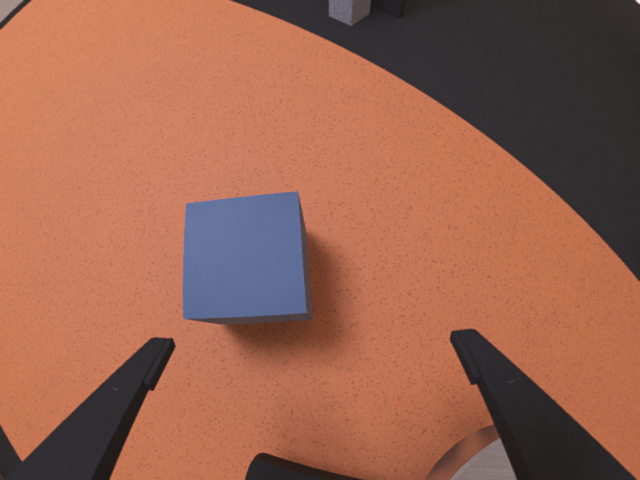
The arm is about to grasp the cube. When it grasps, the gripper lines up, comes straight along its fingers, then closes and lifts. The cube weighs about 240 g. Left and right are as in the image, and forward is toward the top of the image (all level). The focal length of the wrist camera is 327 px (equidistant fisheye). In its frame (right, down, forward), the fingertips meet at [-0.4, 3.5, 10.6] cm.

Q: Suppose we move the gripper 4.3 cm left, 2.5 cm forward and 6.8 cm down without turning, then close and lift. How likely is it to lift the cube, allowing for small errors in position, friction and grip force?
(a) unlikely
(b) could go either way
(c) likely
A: c
